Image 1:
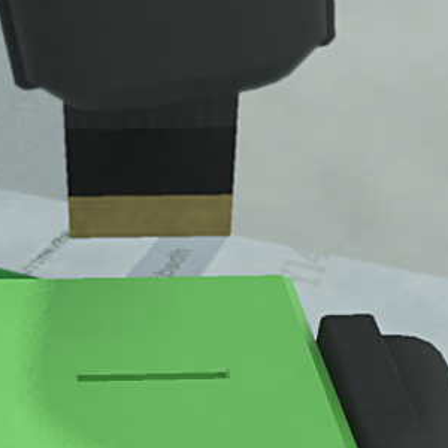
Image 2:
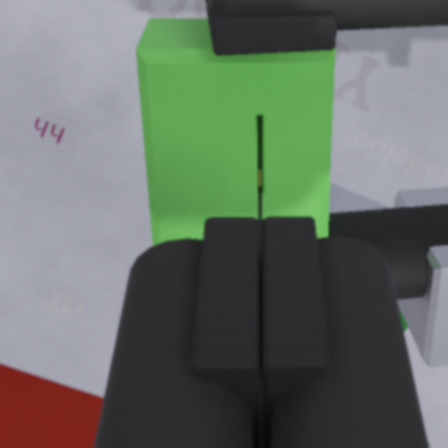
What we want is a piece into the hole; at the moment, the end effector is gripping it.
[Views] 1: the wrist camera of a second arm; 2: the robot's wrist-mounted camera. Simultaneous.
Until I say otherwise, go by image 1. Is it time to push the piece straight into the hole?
Yes. It's lined up and straight, so guide it straight in.
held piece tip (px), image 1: (150, 236)
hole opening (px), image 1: (151, 374)
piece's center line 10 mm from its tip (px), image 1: (150, 127)
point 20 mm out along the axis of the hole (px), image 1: (152, 186)
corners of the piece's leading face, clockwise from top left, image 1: (70, 235), (229, 233), (230, 236), (70, 238)
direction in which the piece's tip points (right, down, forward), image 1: [0.00, 0.90, 0.43]
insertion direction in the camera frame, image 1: [0.00, 0.90, 0.43]
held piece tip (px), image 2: (260, 213)
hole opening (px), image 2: (260, 156)
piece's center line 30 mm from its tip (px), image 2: (261, 391)
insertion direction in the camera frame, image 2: [-0.02, -0.41, 0.91]
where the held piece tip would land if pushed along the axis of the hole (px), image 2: (259, 157)
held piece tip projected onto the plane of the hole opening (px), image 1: (149, 374)
